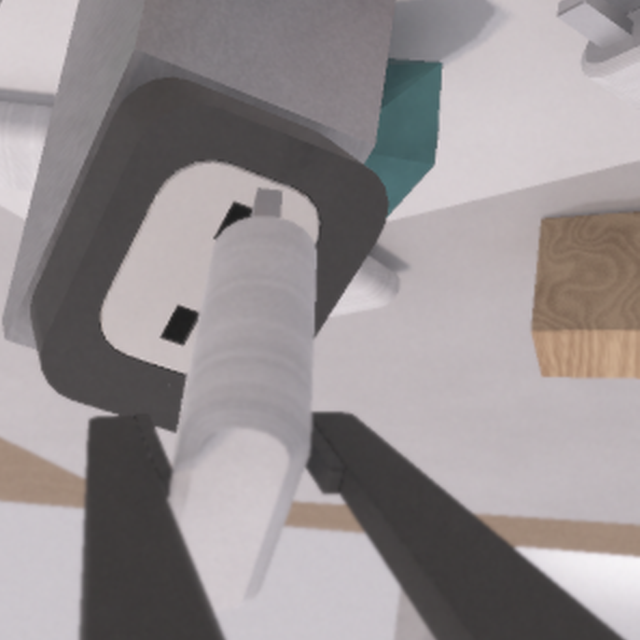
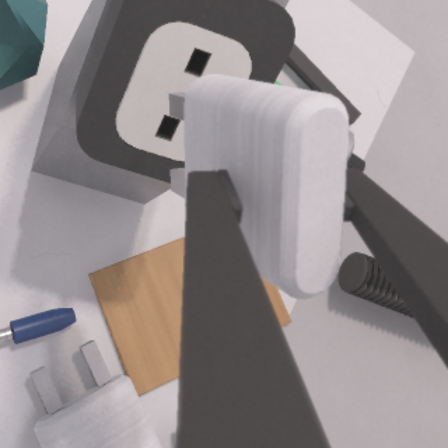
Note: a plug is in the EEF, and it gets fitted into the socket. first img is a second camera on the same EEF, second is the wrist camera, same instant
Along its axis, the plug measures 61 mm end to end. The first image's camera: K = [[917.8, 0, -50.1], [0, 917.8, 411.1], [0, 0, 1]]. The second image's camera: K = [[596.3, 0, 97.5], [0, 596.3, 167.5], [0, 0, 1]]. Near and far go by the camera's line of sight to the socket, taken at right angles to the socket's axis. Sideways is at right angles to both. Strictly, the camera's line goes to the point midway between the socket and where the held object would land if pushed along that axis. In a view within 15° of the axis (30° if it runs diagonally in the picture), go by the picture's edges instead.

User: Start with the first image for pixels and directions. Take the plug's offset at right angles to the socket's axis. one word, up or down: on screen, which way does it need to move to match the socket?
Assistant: down
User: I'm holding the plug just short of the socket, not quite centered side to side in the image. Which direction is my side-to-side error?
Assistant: Rightward.
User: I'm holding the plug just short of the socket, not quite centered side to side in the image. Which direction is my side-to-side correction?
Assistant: Leftward.
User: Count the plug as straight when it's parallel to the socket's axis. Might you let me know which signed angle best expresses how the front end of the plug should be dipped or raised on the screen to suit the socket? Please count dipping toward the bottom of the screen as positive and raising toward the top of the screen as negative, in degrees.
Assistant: +13°
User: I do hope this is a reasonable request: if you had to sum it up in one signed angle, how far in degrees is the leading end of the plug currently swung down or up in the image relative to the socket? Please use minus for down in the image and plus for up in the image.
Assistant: +13°
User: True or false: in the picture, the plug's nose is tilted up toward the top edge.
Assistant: True
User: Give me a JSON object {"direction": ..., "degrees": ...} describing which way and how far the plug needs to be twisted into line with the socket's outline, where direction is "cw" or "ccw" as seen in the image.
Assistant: {"direction": "cw", "degrees": 20}
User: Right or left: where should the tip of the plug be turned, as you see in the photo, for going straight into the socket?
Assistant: left
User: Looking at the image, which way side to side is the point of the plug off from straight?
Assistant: Right
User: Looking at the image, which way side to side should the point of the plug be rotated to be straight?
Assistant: Left
